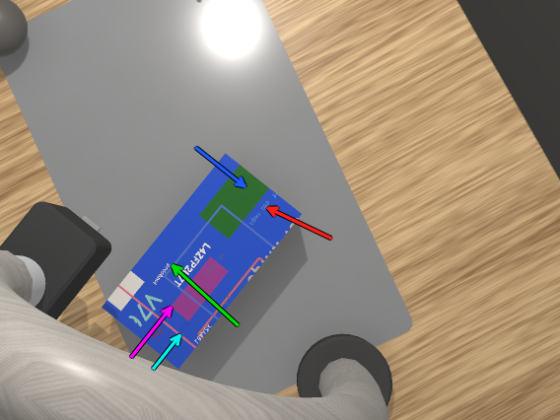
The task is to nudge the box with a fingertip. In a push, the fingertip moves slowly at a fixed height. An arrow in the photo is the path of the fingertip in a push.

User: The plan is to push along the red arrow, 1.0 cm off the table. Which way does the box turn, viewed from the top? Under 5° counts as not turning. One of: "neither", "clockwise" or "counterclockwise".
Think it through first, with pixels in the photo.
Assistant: The push goes from (330, 238) to (268, 208).
In the photo, it goes mostly left.
The center of mass is at (204, 260).
The push's line passes above the center of mass.
Pushing left, above the center of mass, turns it counterclockwise.
Answer: counterclockwise
